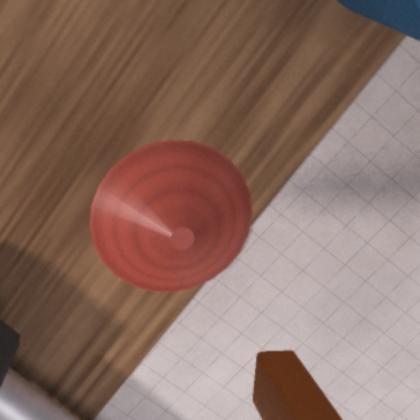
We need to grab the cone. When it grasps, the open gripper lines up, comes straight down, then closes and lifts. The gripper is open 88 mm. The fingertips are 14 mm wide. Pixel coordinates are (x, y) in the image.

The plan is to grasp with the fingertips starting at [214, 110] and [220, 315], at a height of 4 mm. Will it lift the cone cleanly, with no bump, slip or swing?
No.
